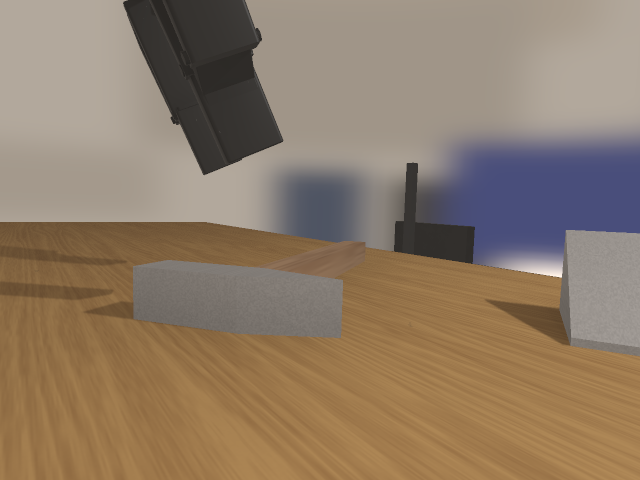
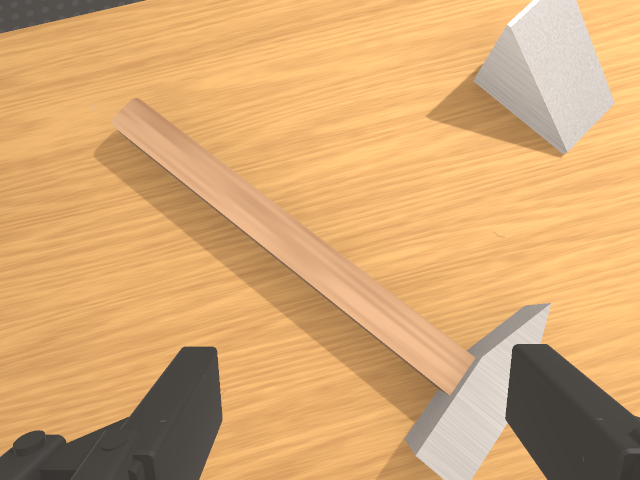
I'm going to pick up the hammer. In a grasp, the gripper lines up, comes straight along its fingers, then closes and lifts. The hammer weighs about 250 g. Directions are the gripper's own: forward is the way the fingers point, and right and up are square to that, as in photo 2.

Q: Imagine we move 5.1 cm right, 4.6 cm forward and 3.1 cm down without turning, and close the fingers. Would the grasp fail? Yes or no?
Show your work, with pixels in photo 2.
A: Open fingertips: [377, 386] and [570, 384]
Their height above the table: 1.2 cm
Way in: clear.
The fingers overlap it by 1.5 cm from their tips.
They meet a corner or a slope.
That's too steep for friction to hold.
Answer: Yes
